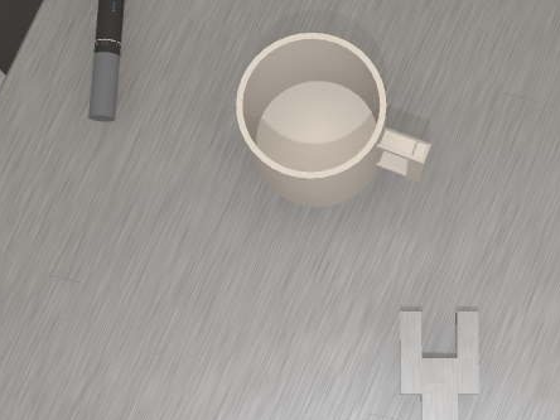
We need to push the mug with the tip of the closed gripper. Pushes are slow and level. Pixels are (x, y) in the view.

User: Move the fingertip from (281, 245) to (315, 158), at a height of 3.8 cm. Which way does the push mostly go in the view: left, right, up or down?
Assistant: up

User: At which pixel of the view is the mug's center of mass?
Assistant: (324, 130)

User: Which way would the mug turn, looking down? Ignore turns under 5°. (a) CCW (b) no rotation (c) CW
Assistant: b
